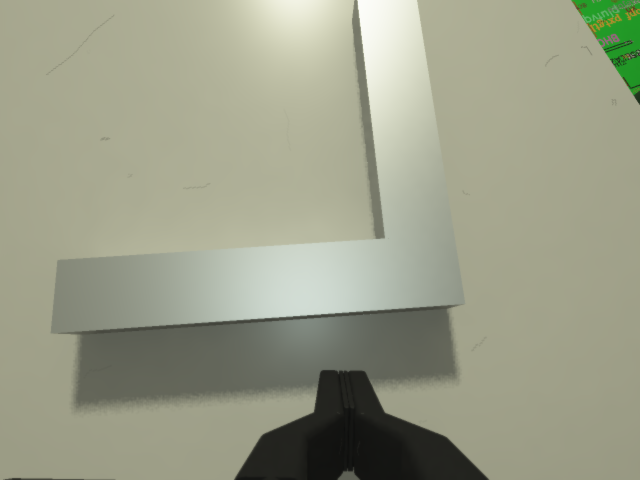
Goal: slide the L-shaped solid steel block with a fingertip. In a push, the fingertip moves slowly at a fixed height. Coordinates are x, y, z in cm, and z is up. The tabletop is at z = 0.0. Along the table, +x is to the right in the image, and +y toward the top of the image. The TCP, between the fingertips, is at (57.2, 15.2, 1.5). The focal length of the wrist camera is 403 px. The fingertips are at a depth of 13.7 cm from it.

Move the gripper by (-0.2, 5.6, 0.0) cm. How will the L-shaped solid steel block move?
It slides along with almost no turn.
